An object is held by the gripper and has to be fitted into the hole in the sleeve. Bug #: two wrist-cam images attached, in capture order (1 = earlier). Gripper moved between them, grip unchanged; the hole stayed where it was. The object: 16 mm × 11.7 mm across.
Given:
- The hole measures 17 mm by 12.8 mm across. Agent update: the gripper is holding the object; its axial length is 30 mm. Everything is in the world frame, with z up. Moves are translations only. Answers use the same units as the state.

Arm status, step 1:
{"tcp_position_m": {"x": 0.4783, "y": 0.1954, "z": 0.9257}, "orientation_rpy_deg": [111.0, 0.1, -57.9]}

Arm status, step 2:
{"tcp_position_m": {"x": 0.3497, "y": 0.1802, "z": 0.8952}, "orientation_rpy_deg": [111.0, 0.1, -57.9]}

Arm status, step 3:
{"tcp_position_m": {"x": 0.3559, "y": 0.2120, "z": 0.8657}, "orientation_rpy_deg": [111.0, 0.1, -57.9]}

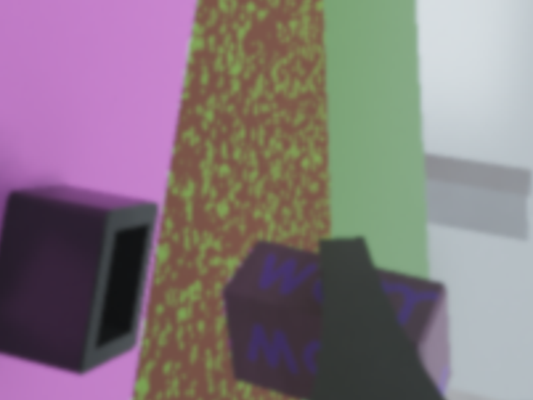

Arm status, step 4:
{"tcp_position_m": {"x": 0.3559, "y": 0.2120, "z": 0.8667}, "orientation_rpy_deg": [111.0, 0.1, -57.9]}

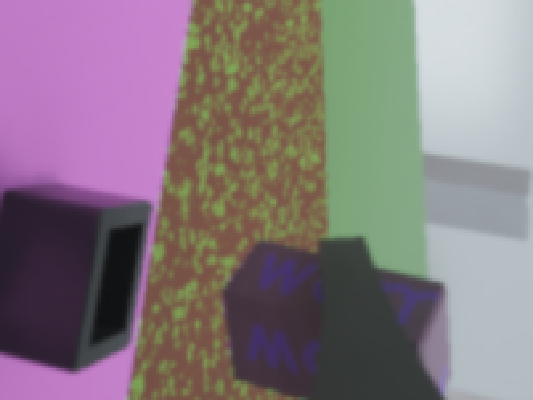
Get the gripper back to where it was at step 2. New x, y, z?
{"x": 0.3497, "y": 0.1802, "z": 0.8952}

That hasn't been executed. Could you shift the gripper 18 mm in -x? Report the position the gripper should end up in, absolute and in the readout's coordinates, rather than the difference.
{"x": 0.3379, "y": 0.2120, "z": 0.8667}
